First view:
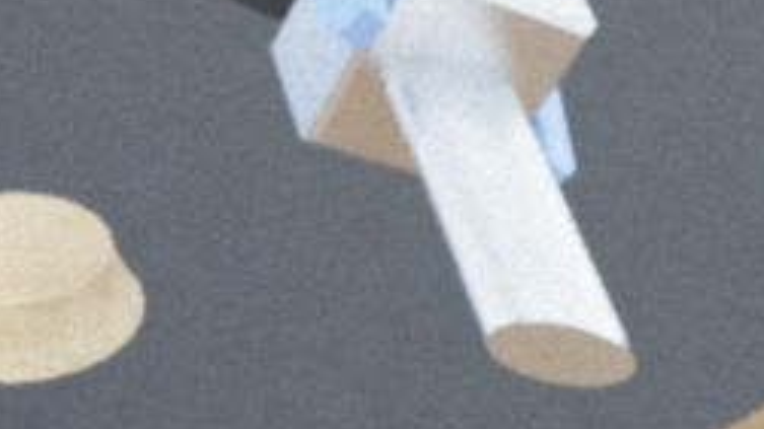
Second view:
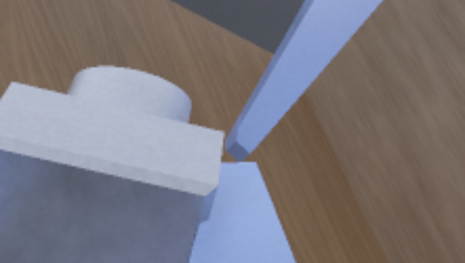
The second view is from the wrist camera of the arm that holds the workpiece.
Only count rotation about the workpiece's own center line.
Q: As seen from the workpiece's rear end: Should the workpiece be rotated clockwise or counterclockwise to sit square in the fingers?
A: Counterclockwise
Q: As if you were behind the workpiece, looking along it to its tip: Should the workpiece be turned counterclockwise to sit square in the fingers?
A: Yes
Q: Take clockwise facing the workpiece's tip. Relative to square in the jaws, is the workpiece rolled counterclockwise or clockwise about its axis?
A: Counterclockwise
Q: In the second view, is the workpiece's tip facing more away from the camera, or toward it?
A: Away
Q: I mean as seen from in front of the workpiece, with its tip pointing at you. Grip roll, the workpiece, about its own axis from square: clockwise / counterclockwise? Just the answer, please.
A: Counterclockwise
